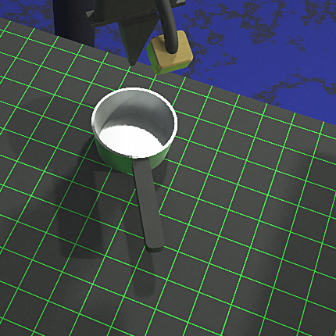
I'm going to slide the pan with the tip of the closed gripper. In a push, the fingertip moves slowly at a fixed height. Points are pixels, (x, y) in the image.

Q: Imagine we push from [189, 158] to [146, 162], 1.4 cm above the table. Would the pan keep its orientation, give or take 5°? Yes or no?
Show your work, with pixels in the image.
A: In the image, it goes mostly left.
The center of mass is at [134, 141].
The push's line passes below the center of mass.
Pushing left, below the center of mass, turns it clockwise.
Answer: No
